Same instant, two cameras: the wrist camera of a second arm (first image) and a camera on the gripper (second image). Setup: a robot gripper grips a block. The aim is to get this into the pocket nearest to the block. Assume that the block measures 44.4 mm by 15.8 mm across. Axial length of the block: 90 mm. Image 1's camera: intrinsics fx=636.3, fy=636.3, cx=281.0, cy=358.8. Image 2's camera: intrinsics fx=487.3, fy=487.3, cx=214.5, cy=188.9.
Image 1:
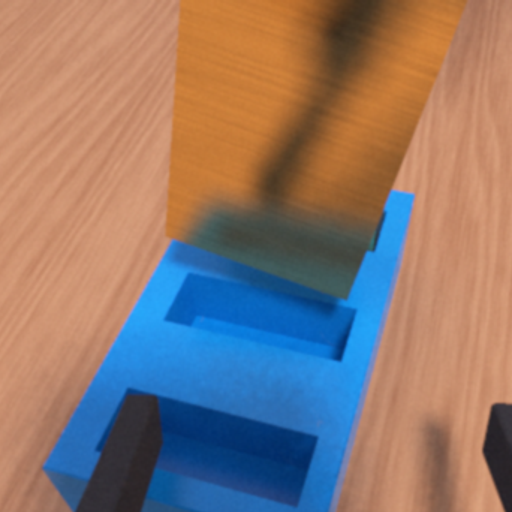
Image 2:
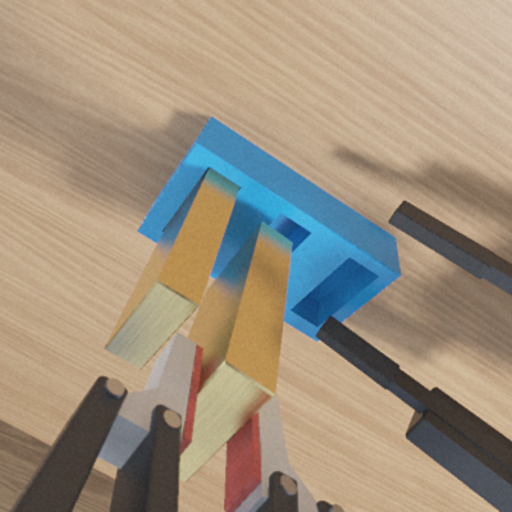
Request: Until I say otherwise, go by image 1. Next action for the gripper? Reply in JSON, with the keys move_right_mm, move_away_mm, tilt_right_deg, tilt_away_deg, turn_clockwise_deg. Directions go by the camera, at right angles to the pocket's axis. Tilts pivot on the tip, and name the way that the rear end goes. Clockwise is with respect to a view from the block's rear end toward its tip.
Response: {"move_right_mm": -2.0, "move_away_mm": -7.4, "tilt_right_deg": -12, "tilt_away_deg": -1, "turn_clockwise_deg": 0}

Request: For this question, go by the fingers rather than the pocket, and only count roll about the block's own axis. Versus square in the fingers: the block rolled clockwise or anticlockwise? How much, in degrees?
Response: 0°
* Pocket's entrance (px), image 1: (260, 314)
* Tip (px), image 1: (265, 248)
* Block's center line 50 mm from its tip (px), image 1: (313, 40)
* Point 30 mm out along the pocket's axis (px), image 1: (255, 223)
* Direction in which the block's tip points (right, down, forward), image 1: [-0.19, 0.60, 0.78]
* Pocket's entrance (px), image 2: (267, 253)
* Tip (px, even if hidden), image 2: (247, 266)
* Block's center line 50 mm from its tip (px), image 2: (228, 336)
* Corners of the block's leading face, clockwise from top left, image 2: (262, 222), (290, 242), (234, 307), (208, 289)
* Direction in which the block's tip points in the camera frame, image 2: [0.20, -0.34, 0.92]
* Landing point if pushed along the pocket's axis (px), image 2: (253, 245)
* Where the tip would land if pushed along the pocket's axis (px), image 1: (267, 292)

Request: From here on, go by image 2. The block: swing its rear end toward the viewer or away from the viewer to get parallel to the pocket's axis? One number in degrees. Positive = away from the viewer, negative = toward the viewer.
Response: 12

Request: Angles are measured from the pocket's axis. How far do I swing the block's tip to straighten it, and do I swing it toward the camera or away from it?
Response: 12°, toward the camera
